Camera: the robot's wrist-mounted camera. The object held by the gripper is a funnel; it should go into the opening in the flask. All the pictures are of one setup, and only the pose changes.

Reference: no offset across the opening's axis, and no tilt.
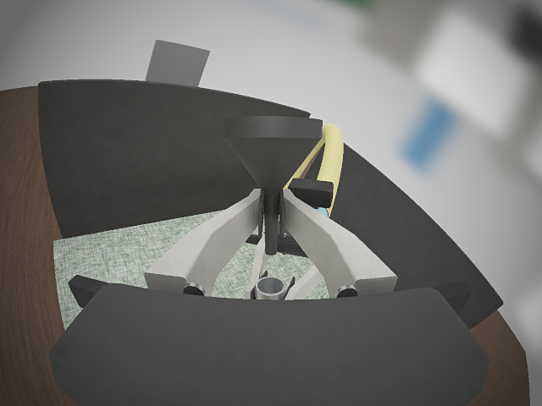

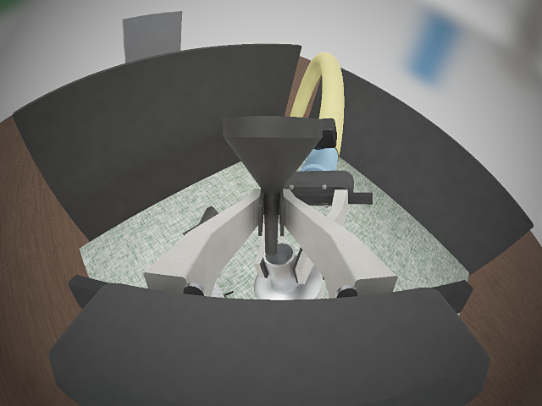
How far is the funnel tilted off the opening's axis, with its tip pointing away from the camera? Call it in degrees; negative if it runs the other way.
-13
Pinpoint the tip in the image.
(270, 252)
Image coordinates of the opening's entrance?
(278, 253)
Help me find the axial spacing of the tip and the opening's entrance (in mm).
3.5 mm

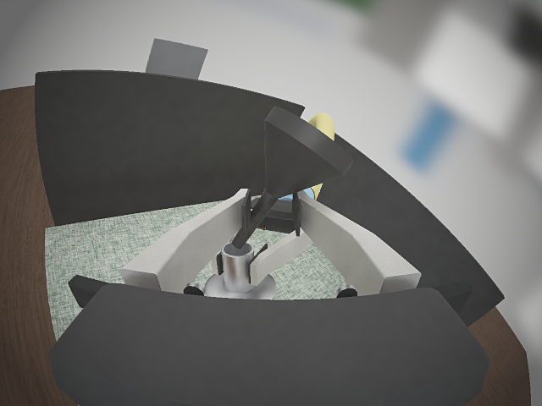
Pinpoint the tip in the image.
(236, 244)
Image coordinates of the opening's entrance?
(237, 248)
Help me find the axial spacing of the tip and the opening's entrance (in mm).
4.3 mm

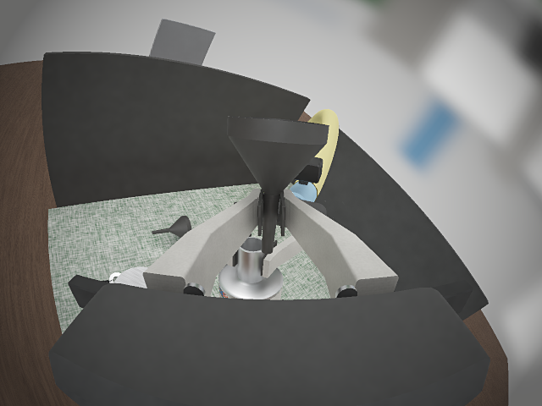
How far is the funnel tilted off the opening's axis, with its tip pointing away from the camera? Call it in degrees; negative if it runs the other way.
0
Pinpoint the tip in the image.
(267, 250)
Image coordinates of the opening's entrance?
(252, 244)
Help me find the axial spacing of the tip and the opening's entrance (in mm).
7.4 mm

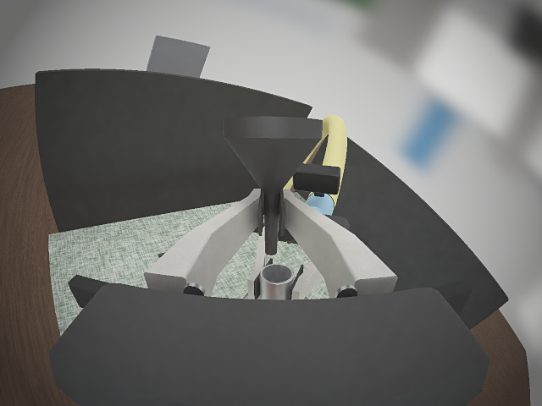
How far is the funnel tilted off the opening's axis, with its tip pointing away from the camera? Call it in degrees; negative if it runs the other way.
0
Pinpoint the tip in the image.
(270, 252)
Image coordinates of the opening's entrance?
(276, 273)
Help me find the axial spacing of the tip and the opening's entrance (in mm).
9.5 mm

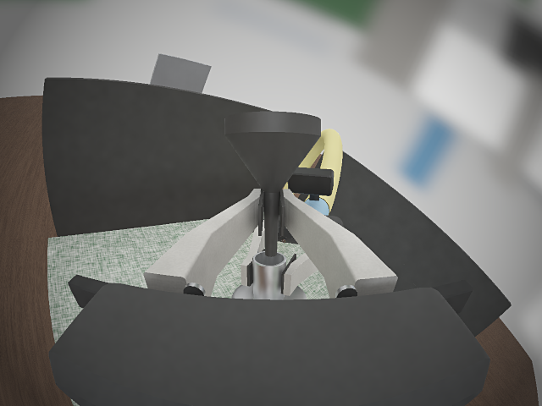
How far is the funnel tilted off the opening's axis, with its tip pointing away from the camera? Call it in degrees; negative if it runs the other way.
0
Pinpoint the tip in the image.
(270, 254)
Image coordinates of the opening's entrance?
(269, 258)
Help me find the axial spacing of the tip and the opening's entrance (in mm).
2.9 mm

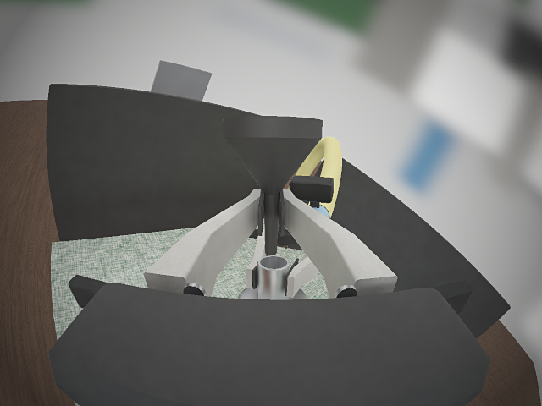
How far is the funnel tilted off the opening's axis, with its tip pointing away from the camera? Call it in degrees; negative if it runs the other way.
7
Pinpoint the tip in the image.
(270, 252)
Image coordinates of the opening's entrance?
(273, 262)
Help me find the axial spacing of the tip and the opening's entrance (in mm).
10.1 mm

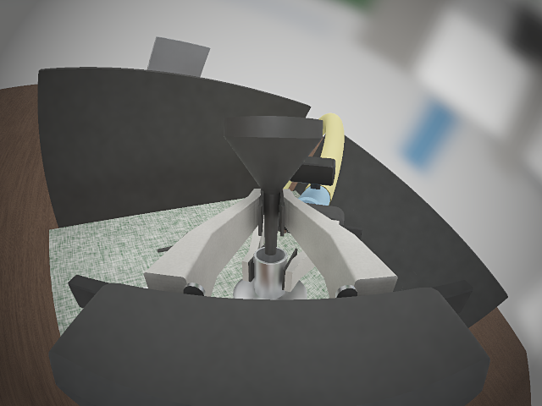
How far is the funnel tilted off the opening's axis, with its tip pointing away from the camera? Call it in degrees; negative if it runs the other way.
0
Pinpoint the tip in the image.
(270, 252)
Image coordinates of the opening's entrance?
(270, 254)
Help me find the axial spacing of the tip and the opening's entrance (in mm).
0.4 mm
